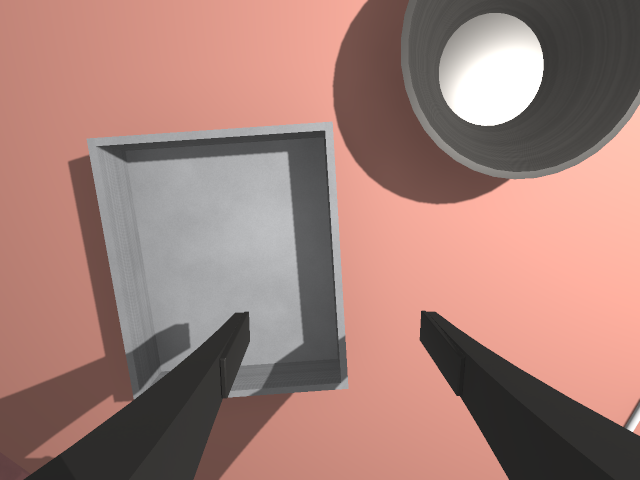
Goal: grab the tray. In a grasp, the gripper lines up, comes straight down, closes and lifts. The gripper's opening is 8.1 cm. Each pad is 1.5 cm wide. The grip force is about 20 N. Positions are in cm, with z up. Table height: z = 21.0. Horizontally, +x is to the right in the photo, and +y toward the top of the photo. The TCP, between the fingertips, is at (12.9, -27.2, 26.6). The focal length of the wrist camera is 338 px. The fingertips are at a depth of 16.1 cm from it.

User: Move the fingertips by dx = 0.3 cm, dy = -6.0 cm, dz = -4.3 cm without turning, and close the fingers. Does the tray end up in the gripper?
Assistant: No

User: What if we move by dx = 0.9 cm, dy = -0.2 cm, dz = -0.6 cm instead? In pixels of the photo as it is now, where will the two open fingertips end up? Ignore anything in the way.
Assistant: (270, 325) and (434, 324)

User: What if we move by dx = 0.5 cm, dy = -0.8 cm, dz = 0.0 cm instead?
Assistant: (261, 341) and (429, 340)

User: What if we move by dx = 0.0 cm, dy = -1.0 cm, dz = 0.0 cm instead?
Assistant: (250, 345) and (419, 344)

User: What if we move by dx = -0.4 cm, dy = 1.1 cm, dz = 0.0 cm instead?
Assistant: (239, 304) and (412, 303)

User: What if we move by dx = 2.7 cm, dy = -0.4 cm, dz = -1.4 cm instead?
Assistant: (307, 322) and (463, 321)

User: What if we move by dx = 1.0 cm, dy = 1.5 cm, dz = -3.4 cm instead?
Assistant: (277, 275) and (420, 275)

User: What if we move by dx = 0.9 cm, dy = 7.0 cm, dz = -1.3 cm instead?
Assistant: (268, 177) and (437, 177)

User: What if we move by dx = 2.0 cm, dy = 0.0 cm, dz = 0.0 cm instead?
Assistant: (292, 325) and (462, 324)
